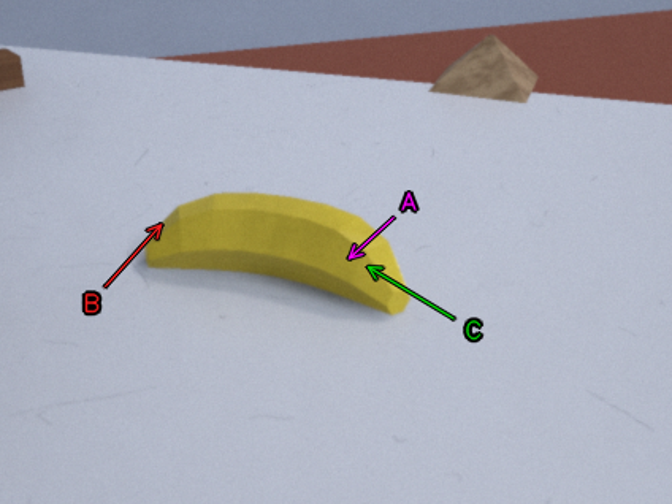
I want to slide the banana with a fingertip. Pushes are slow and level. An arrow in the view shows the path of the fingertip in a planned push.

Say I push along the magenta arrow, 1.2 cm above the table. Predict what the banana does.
It slides, and turns clockwise by about 30° (seen from above).
